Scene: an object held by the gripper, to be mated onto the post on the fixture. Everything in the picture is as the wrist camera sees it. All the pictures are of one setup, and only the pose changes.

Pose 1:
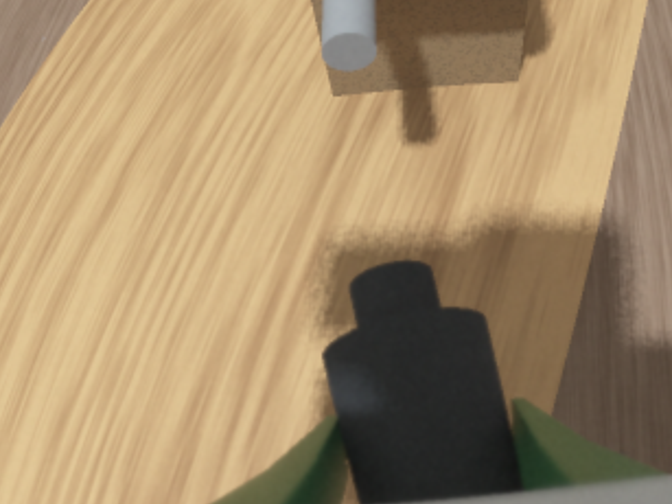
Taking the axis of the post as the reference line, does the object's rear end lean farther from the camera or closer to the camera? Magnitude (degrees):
farther, 3.3°

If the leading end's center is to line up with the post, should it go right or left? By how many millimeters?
left, 6.8 mm
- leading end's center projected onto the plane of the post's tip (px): (379, 73)

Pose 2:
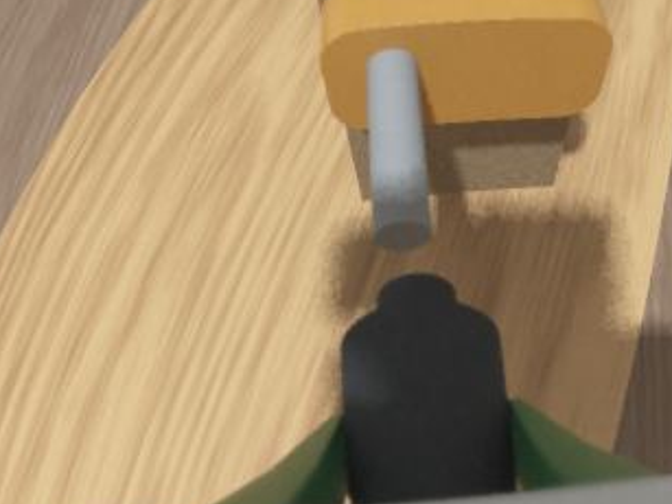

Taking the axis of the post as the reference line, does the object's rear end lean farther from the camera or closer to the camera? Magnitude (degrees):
closer, 14.2°

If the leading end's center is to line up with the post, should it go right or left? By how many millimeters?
left, 1.9 mm
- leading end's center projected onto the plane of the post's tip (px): (412, 246)

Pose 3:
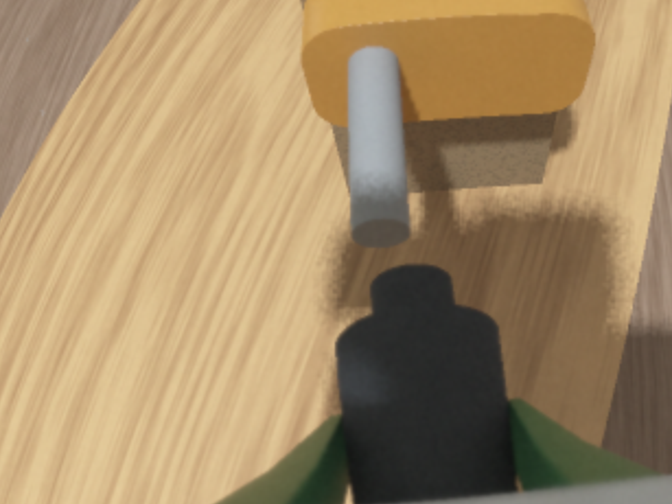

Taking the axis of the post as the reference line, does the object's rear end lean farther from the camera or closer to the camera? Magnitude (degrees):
closer, 4.7°

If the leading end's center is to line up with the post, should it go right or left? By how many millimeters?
left, 5.4 mm
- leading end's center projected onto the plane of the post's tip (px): (406, 231)

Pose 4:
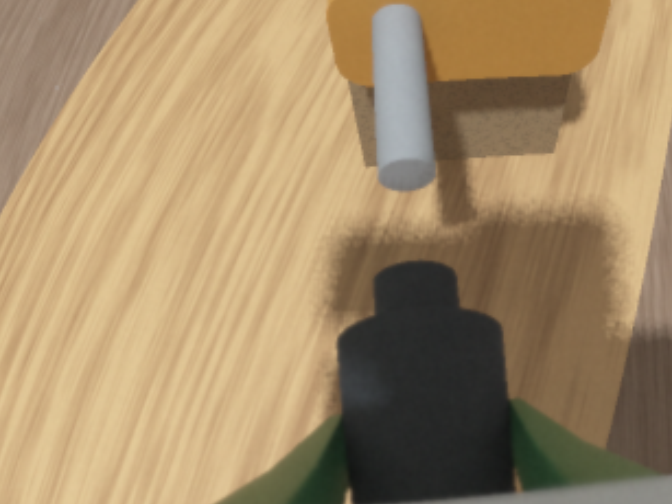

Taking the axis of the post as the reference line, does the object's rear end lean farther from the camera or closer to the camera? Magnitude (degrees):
0.0°

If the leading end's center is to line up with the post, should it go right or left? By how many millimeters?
0.0 mm
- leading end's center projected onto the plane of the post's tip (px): (406, 175)
